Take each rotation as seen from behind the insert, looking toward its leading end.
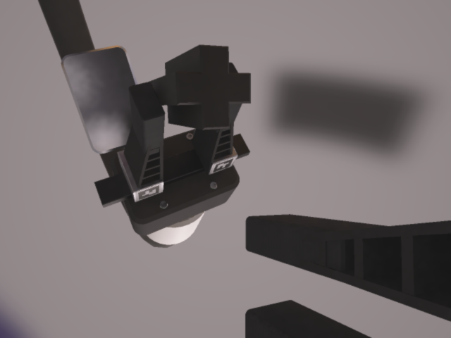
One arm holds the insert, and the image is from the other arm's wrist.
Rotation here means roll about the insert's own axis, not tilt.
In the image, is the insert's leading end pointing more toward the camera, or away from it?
toward

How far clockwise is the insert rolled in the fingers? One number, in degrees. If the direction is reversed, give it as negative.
-13
